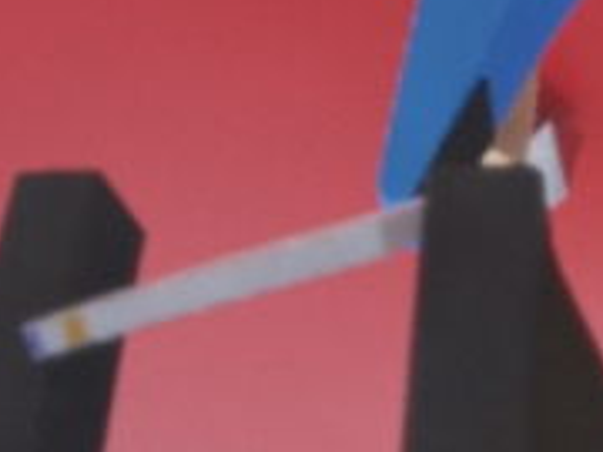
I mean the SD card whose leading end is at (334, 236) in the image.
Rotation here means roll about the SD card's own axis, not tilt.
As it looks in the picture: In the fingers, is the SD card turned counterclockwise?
yes
